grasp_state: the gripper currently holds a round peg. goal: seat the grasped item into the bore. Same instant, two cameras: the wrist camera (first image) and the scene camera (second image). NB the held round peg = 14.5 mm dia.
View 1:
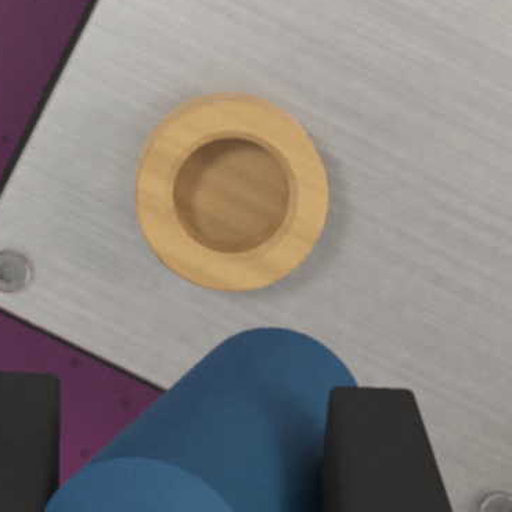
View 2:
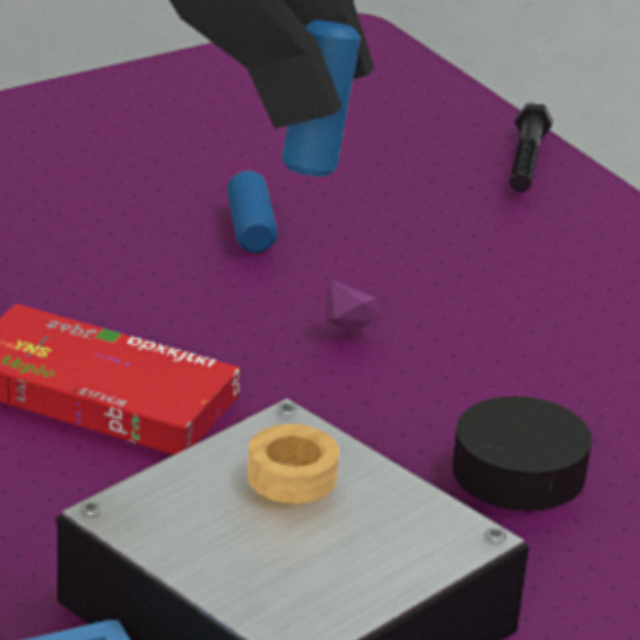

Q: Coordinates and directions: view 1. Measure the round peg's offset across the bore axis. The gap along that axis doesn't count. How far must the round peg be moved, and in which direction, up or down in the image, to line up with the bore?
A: 1 mm up

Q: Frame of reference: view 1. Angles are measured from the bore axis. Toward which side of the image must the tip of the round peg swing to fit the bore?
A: Left

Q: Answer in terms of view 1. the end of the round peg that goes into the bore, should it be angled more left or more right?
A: left

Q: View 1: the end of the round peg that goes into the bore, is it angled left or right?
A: right
